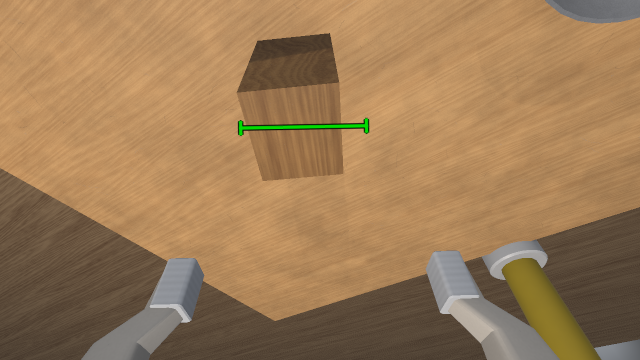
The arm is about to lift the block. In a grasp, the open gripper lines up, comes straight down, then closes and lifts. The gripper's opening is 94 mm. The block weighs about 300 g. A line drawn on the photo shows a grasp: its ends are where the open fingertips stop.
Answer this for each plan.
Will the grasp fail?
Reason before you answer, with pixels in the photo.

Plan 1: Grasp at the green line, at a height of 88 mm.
Open fingertips: (240, 128) and (366, 125)
Way in: clear.
The fingers overlap it by 15 mm from their tips.
Width at the pads: 64 mm
Once gripped, the pads press on it head-on.
Weight: about 300 g
Center of mass: (298, 103), 3 mm horizontally from the middle of where it's gripped
The pads can hold that.
Answer: No
